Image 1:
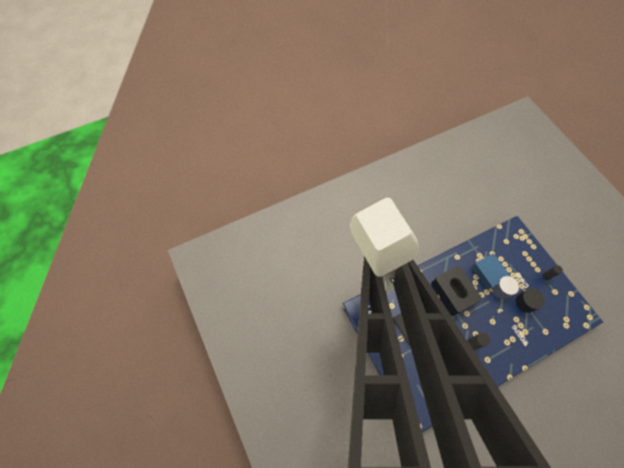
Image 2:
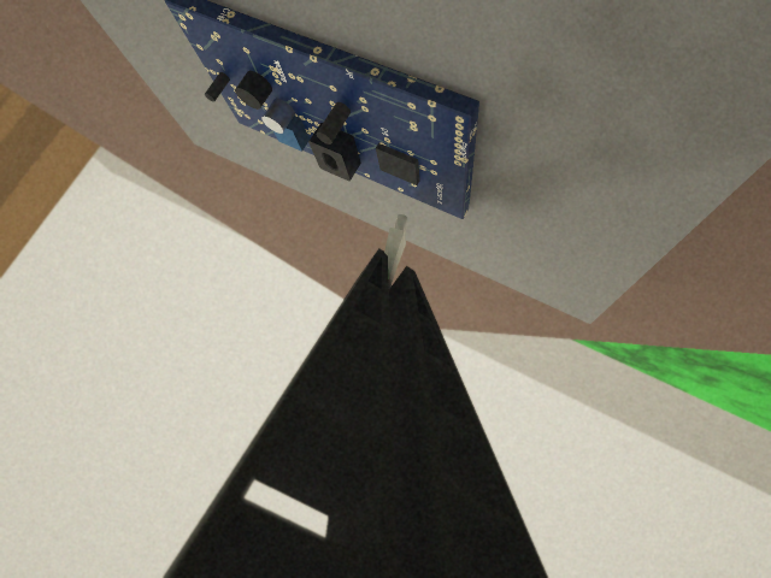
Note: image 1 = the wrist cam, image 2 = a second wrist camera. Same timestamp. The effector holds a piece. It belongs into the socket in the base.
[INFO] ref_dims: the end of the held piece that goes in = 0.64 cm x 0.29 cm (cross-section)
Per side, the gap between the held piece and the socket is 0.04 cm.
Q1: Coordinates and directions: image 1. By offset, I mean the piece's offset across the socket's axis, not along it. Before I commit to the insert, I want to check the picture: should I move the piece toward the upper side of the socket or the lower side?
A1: Move it toward the lower side in the picture.
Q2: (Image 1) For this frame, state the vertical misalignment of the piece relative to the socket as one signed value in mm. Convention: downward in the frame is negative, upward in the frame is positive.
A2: +2 mm
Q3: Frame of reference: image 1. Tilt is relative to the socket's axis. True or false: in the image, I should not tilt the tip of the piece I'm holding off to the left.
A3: False
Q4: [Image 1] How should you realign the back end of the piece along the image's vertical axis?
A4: Tilt it up
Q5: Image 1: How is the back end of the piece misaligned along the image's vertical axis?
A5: Tilted down
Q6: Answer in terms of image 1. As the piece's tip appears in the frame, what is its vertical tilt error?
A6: Tip tilted up
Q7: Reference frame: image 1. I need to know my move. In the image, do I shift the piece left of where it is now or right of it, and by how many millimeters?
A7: Right of it, 25 mm
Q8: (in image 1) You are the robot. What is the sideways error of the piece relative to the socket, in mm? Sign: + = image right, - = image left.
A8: -25 mm
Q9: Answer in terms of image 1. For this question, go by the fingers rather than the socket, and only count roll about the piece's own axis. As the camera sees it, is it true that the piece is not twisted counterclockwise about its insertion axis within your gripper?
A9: No
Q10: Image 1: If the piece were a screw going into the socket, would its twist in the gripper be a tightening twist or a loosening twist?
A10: It would be a loosening twist of 26 degrees.
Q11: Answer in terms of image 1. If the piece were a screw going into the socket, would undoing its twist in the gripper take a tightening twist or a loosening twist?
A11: It would take a tightening twist of 26 degrees.
